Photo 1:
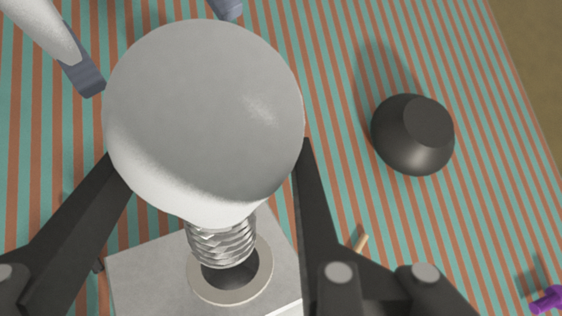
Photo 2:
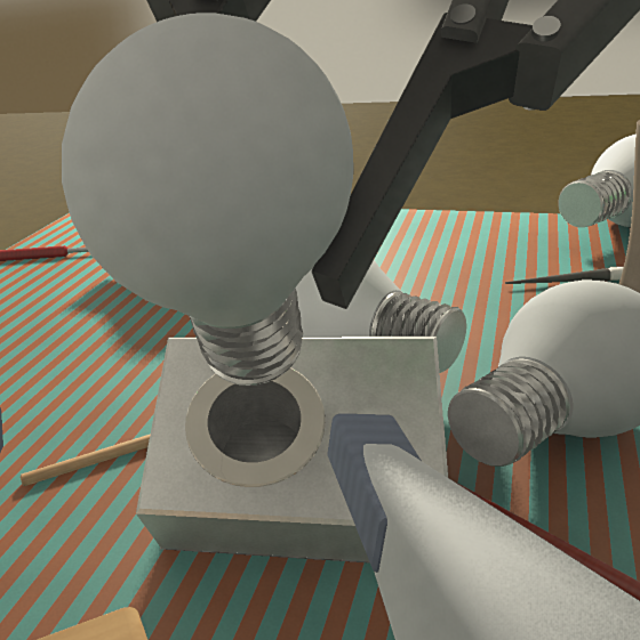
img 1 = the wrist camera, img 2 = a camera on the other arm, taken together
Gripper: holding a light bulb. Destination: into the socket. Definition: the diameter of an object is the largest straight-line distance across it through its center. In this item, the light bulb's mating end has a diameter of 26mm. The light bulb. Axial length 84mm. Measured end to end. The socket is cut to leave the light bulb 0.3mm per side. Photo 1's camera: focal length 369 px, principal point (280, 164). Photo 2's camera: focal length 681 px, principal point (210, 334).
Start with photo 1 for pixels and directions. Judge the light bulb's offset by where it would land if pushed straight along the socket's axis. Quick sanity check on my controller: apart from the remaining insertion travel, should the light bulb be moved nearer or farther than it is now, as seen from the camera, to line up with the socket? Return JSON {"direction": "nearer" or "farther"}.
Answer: {"direction": "farther"}
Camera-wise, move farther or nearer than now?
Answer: Farther
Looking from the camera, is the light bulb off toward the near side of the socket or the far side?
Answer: Near side
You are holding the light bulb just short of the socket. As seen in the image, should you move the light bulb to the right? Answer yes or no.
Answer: Yes
